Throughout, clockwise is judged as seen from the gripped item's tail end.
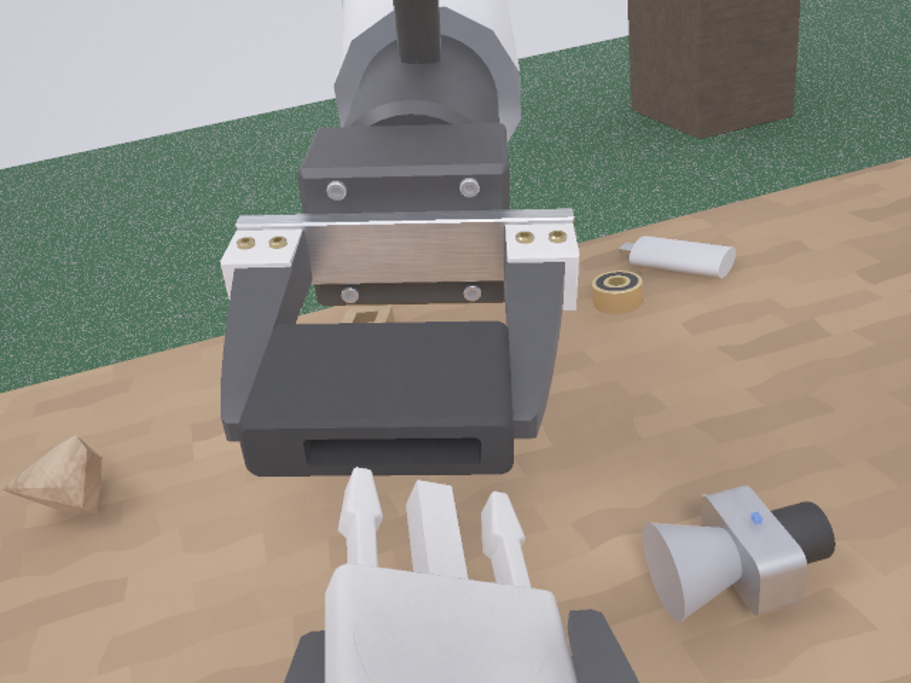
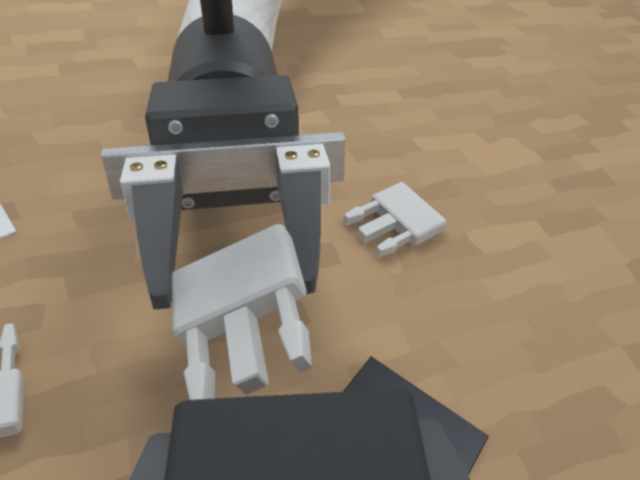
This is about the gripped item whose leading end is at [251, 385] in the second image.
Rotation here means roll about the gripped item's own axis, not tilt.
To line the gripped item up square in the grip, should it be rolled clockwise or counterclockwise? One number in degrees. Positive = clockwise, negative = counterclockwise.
-22.8
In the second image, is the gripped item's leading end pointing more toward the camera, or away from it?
Toward
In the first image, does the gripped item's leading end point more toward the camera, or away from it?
Away
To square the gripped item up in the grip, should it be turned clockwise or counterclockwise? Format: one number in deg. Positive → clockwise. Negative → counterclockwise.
-22.8
